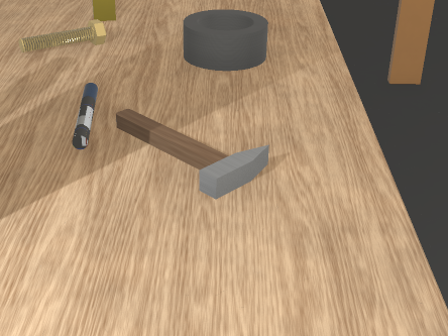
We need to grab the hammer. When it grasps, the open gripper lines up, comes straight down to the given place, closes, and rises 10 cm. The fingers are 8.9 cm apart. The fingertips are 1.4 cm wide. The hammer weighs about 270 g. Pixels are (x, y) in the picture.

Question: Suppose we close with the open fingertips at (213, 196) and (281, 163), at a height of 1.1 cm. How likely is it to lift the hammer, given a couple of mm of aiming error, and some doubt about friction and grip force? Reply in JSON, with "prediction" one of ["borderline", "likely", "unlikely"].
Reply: {"prediction": "unlikely"}
